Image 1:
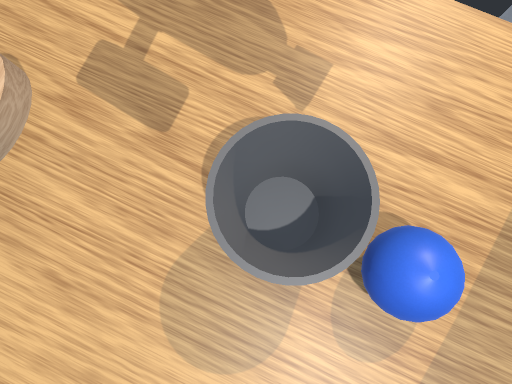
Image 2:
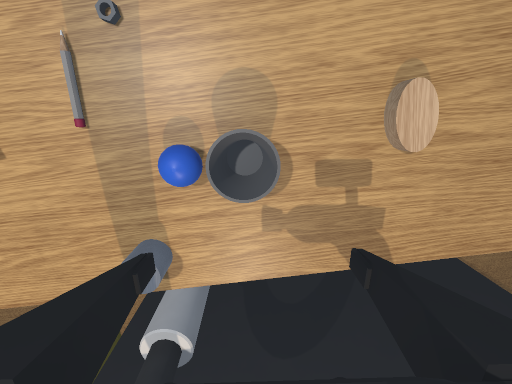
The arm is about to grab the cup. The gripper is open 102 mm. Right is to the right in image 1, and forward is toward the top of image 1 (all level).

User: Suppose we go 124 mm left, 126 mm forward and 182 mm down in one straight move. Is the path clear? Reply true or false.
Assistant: true
